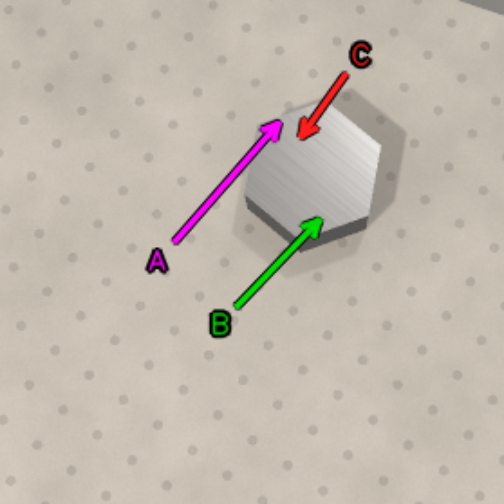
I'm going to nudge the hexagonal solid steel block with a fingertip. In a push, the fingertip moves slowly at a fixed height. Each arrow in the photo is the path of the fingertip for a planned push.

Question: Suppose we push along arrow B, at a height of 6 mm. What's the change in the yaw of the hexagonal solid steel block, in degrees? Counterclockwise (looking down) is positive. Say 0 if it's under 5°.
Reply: 22
